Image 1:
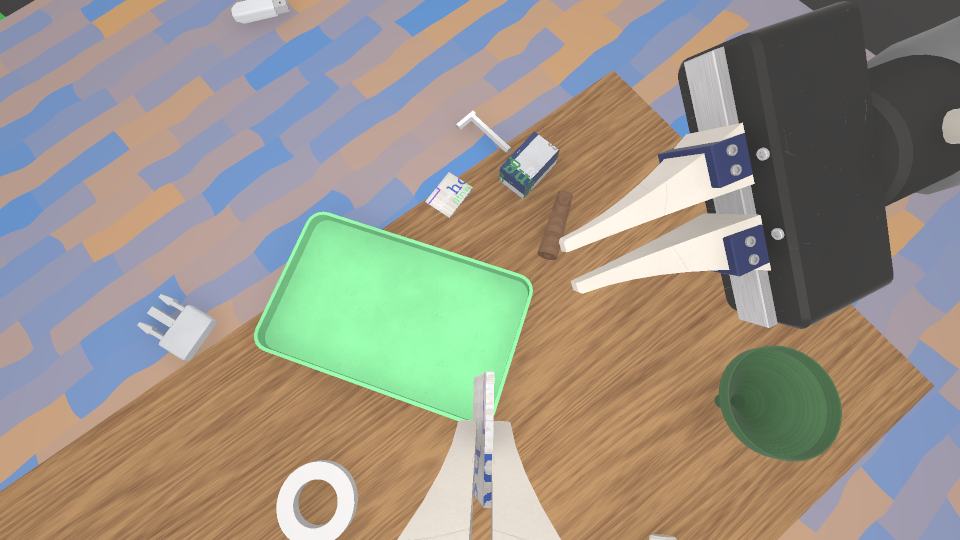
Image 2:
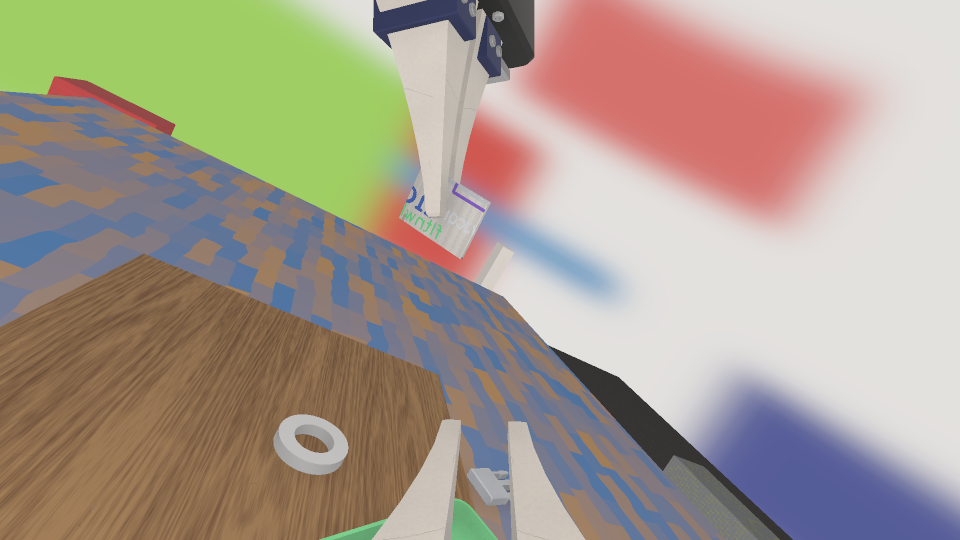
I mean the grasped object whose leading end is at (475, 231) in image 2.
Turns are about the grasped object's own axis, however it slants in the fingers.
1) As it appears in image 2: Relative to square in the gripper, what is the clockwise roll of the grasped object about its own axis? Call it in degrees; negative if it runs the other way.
-9
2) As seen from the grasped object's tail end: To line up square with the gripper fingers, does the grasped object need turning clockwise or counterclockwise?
counterclockwise
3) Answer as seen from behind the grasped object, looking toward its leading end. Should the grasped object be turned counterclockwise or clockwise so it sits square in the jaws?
counterclockwise
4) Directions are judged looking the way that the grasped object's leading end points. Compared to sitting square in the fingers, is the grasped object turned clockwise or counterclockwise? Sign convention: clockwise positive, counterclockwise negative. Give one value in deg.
9
